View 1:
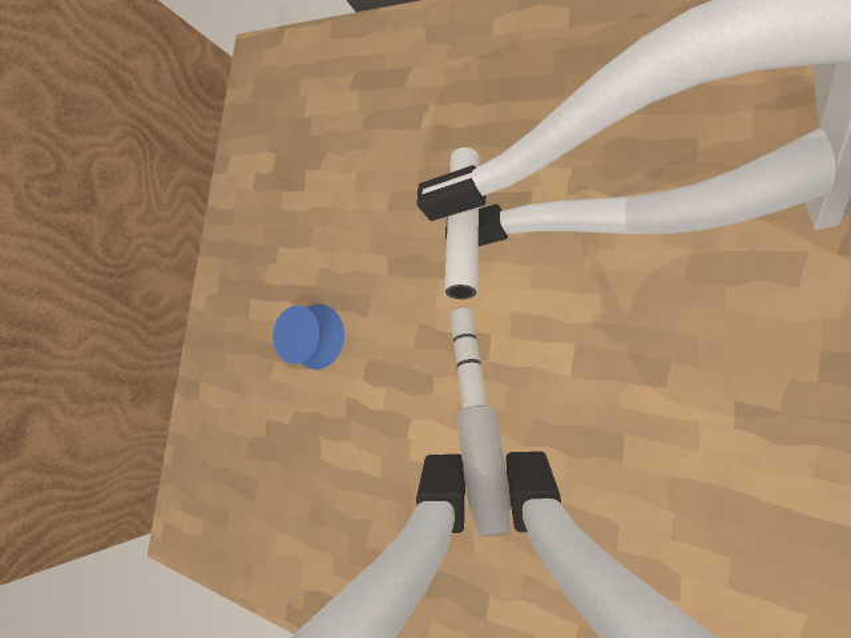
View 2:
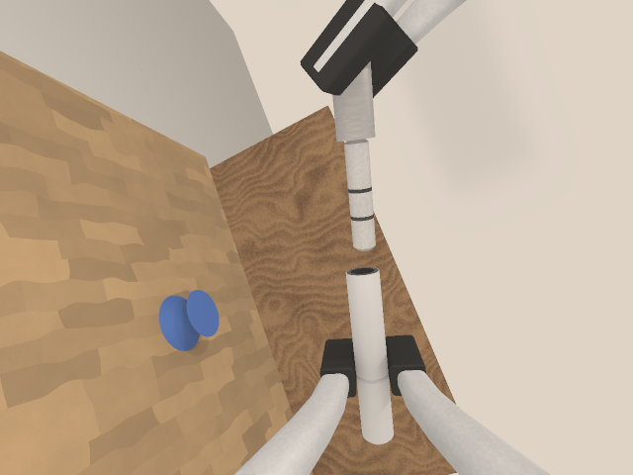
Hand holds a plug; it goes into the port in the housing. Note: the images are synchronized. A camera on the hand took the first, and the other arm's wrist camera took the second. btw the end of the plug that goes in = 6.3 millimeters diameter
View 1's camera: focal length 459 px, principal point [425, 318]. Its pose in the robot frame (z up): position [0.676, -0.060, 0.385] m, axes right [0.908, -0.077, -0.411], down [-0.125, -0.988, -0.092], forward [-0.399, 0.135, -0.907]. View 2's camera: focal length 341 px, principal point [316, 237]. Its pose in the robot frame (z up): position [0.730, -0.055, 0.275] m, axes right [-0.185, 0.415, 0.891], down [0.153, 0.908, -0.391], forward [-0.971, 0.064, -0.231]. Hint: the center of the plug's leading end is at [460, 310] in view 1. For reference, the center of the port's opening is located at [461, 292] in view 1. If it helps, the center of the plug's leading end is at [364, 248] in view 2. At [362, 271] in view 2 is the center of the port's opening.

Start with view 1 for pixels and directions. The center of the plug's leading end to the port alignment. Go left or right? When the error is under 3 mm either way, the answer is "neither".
neither
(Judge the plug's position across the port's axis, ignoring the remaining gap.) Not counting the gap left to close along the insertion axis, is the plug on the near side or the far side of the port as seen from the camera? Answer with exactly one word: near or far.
near
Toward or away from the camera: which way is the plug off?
Toward the camera
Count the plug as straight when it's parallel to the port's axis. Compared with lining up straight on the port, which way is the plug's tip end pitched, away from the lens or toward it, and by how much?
Away from the lens, 5°
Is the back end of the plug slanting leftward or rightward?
It slants rightward.
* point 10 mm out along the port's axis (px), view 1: [460, 323]
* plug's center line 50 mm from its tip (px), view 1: [488, 497]
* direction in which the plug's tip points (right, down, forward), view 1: [-0.09, -0.86, 0.50]
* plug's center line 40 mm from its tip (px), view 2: [352, 97]
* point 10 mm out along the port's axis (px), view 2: [359, 237]
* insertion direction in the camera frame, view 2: [0.11, 0.98, 0.13]
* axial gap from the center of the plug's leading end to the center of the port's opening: 7 mm
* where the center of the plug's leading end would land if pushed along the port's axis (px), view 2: [366, 271]
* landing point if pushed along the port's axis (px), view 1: [461, 290]
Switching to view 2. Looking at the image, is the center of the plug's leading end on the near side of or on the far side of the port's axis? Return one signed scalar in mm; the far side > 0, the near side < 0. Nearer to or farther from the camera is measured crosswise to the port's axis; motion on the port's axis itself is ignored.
-1
